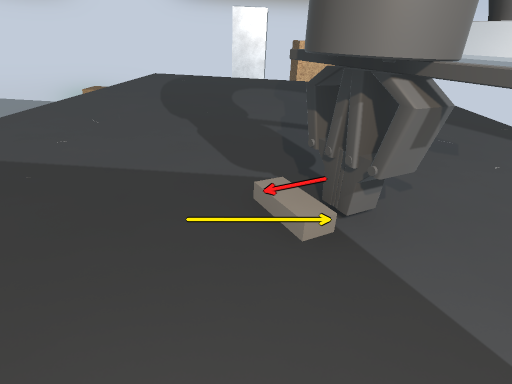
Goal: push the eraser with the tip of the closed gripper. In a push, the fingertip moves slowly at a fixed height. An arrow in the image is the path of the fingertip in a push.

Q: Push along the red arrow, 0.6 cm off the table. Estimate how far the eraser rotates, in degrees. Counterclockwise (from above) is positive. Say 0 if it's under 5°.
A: 47
